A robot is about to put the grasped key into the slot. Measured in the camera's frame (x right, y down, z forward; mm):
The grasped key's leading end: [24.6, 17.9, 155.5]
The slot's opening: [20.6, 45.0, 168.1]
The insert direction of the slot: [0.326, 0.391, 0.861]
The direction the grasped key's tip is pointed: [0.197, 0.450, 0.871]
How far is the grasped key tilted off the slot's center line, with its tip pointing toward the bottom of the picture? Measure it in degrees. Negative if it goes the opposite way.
3

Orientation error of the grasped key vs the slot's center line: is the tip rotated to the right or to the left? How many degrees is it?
left, 8°

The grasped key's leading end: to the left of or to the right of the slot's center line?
right

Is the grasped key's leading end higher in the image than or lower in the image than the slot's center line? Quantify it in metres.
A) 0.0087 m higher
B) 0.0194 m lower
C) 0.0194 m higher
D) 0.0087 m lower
C
